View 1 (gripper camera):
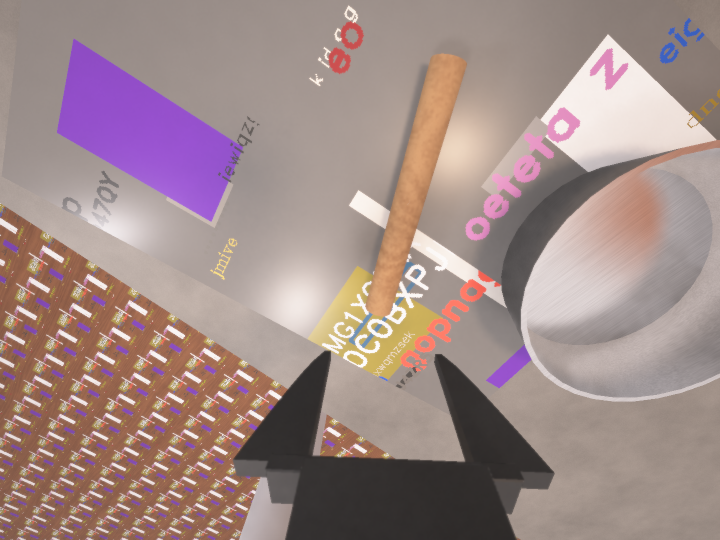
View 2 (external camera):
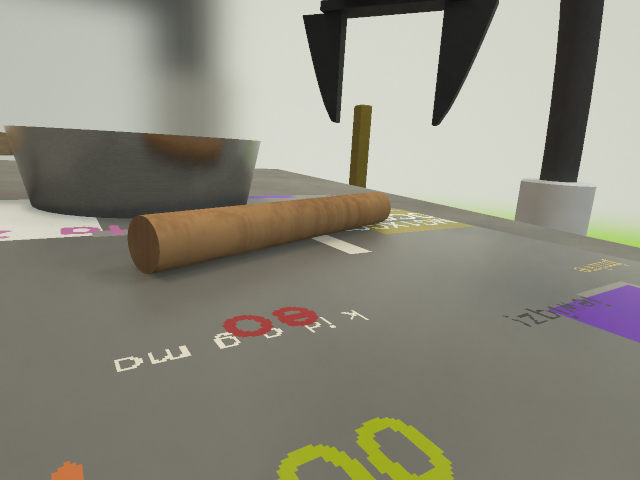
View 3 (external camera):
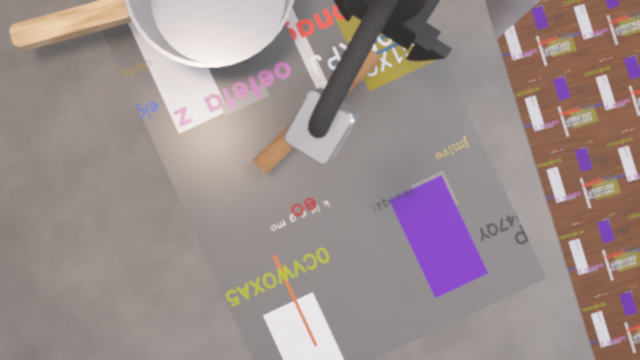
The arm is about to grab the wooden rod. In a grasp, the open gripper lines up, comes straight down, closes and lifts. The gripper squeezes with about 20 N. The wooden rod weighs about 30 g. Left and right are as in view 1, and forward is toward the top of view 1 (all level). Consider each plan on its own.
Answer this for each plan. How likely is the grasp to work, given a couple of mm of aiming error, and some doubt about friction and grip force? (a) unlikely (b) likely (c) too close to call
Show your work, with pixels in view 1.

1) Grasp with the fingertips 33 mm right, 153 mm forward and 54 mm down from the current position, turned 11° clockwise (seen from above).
Open fingertips: (393, 59) and (497, 85)
Their height above the table: 8 mm
Way in: clear.
The fingers overlap it by 12 mm from their tips.
Width at the pads: 19 mm
Once gripped, the pads press on it head-on.
Weight: about 30 g
Center of mass: (407, 205), 76 mm horizontally from the middle of where it's gripped
The pads can hold that.
Answer: b

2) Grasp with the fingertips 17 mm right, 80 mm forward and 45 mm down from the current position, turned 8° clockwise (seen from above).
Open fingertips: (362, 198) and (457, 213)
Their height above the table: 17 mm
Way in: clear.
The fingers overlap it by 3 mm from their tips.
They meet a corner or a slope.
That's too steep for friction to hold.
Answer: a

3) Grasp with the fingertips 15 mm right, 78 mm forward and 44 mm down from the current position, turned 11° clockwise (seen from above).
Open fingertips: (359, 200) and (452, 221)
Their height above the table: 18 mm
Way in: clear.
The fingers overlap it by 2 mm from their tips.
They meet a corner or a slope.
That's too steep for friction to hold.
Answer: a

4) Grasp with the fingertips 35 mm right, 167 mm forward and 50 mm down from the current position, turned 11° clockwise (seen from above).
Open fingertips: (398, 24) and (509, 52)
Their height above the table: 12 mm
Way in: clear.
Between the pads: nothing. They close 6 mm to the side of it.
Answer: a

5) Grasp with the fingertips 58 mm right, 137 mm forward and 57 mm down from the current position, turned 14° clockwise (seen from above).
Open fingertips: (434, 91) and (530, 121)
Their height above the table: 5 mm
Way in: a finger hits the wooden rod at (442, 78).
Answer: a

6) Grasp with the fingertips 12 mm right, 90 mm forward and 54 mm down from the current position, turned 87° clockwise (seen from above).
Open fingertips: (402, 136) and (401, 234)
Their height above the table: 8 mm
Way in: a finger hits the wooden rod at (400, 239).
Answer: a

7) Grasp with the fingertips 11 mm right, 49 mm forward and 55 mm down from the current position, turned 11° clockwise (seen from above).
Open fingertips: (354, 239) and (437, 257)
Their height above the table: 7 mm
Way in: clear.
The fingers overlap it by 13 mm from their tips.
Width at the pads: 19 mm
Once gripped, the pads press on it head-on.
Weight: about 30 g
Center of mass: (407, 205), 31 mm horizontally from the middle of where it's gripped
The pads can hold that.
Answer: b

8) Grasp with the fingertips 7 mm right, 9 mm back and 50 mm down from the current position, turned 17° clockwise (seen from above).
Open fingertips: (351, 311) and (425, 333)
Their height above the table: 12 mm
Way in: clear.
Between the pads: nothing. They close 3 mm to the side of it.
Answer: a
